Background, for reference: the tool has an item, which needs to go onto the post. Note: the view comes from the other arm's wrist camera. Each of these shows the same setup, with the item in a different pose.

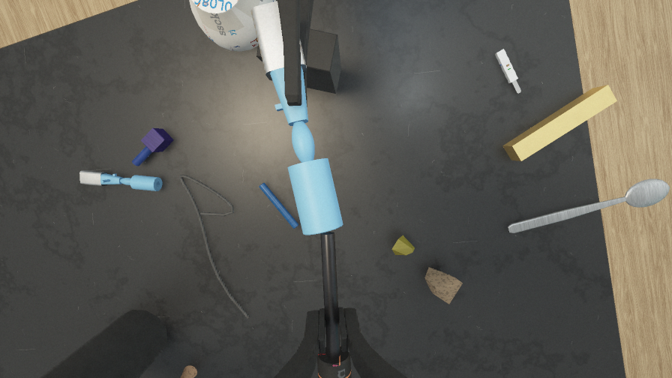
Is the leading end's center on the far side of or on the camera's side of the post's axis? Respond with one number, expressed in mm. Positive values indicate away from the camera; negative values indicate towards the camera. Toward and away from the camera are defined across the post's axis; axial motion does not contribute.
0
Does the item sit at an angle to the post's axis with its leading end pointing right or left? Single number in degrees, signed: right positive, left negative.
10

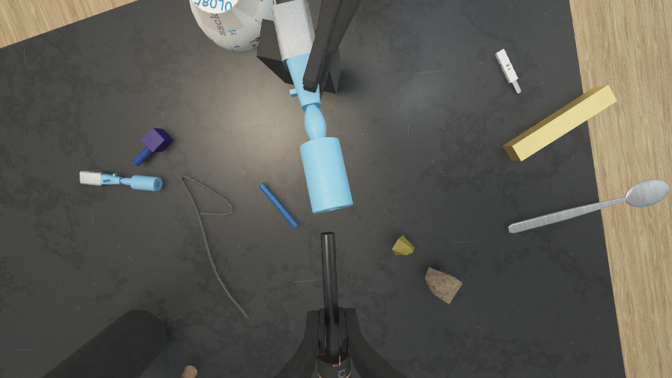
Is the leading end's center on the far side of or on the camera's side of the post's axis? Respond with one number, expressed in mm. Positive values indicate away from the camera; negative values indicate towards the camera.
0
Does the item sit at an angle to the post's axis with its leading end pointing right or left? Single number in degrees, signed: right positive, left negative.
9
